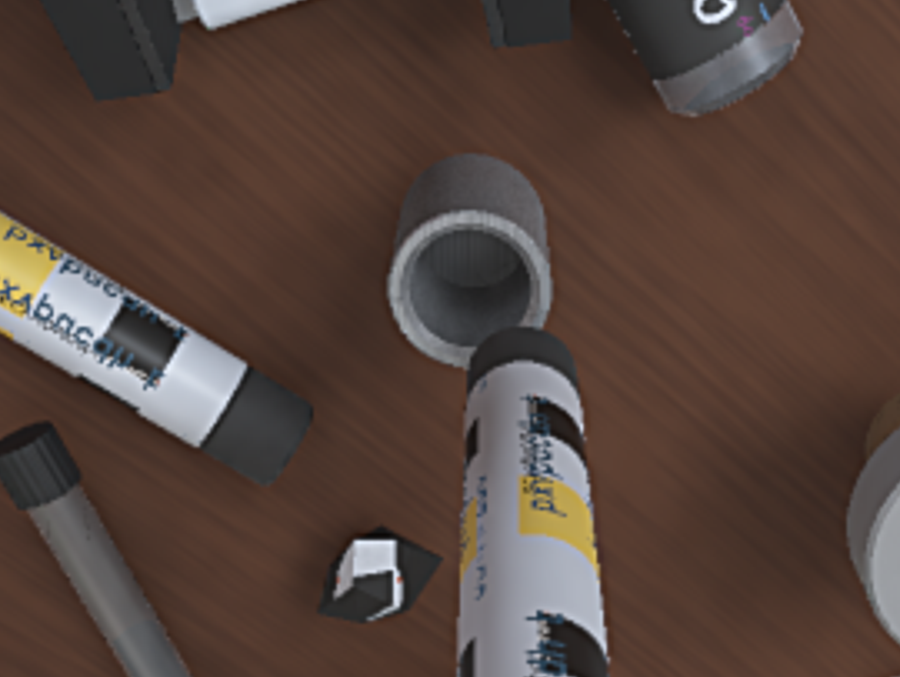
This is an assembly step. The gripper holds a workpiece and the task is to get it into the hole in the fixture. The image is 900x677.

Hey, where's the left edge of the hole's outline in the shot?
(408, 291)

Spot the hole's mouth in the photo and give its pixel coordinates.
(470, 292)

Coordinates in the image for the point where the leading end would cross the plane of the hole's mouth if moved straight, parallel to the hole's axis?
(521, 366)

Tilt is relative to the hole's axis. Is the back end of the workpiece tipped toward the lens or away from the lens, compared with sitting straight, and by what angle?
Away from the lens, 3.6°

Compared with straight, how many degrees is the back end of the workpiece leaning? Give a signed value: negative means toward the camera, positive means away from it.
+3.6°

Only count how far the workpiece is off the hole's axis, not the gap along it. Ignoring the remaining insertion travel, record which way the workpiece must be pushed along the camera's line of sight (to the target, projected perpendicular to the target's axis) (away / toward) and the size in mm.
Toward, 12.3 mm

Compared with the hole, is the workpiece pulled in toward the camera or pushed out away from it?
Pushed out

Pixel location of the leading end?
(522, 374)

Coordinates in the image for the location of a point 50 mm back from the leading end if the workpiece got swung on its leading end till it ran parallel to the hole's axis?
(528, 514)

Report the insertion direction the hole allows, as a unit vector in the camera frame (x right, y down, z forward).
[-0.07, -0.50, 0.87]

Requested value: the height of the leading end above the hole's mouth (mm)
3.5 mm

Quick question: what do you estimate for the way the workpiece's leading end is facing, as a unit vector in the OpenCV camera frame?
[-0.07, -0.55, 0.83]
